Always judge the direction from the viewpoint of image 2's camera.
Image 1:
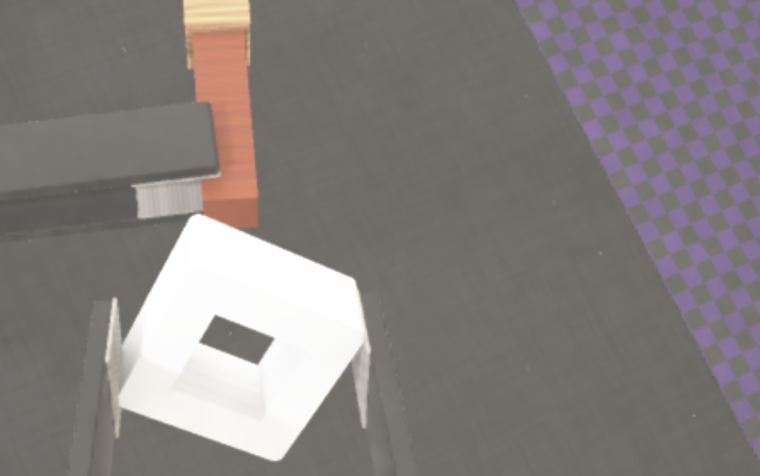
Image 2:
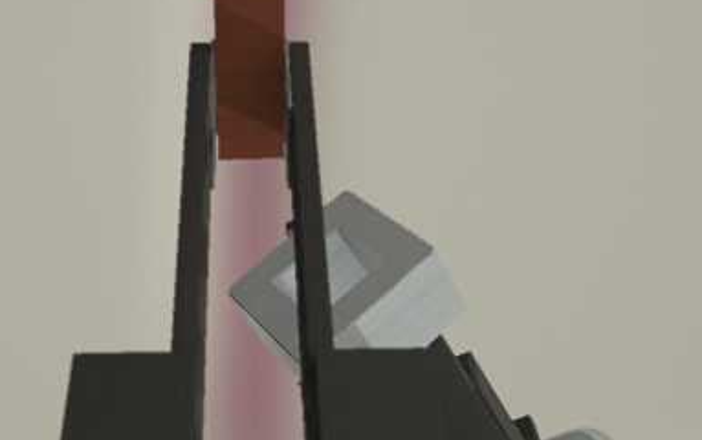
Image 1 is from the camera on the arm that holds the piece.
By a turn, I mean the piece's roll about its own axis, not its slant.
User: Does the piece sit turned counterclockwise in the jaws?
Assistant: Yes

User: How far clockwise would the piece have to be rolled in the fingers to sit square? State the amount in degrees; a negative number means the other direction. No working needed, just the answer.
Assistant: 28
